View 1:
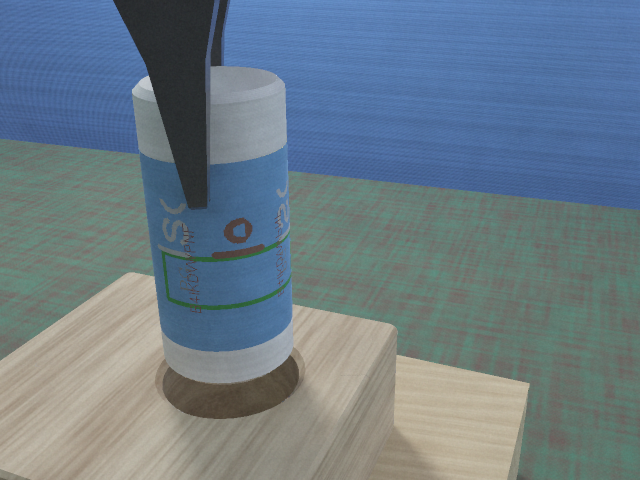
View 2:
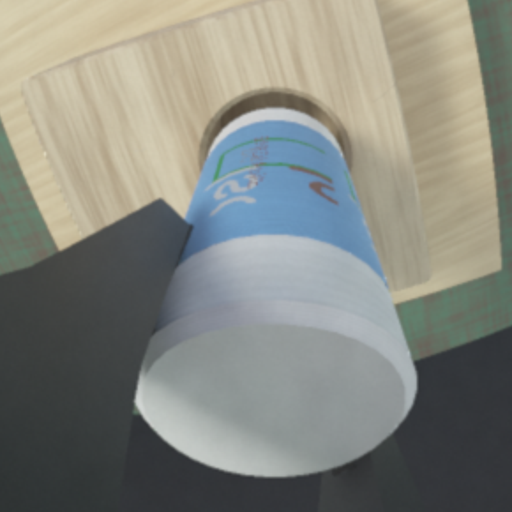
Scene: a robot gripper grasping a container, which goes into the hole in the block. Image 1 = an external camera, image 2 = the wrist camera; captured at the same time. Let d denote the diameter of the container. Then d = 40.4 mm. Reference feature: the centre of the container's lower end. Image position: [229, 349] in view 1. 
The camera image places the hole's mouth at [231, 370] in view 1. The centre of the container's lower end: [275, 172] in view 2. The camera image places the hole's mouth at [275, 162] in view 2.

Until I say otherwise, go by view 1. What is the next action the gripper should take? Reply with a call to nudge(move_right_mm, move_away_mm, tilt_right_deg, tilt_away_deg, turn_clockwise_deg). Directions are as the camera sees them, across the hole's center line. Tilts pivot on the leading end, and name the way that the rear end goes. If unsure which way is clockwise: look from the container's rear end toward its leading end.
nudge(-0.1, 0.1, 0, 0, 0)
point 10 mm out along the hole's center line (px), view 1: [229, 344]
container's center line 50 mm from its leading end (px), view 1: [218, 202]
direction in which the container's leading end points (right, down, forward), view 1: [0.01, 0.91, 0.41]
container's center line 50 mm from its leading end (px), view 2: [274, 273]
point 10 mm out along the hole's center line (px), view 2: [275, 175]
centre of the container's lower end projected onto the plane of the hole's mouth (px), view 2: [275, 162]
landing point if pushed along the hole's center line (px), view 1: [231, 370]
